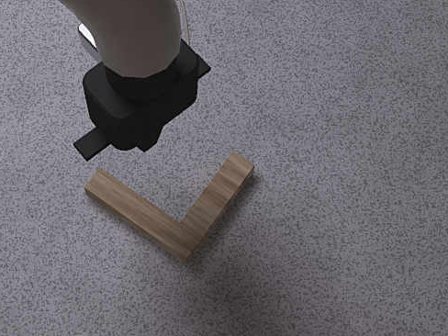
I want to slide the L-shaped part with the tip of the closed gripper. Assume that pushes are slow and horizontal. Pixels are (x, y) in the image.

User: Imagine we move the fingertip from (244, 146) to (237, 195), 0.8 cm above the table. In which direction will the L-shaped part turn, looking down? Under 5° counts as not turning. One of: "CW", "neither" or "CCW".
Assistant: CW
